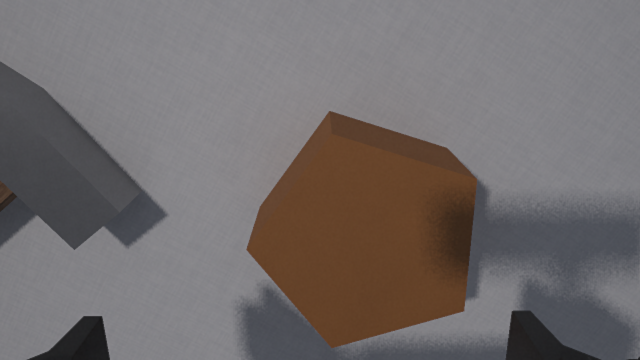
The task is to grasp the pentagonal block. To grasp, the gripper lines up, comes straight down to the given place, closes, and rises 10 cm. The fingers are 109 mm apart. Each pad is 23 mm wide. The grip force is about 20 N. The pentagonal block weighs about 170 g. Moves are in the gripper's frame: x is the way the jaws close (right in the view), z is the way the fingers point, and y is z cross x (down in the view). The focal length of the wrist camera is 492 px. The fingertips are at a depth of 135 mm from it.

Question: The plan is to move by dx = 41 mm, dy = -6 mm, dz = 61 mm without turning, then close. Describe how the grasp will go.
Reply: A finger hits the pentagonal block on the way in.
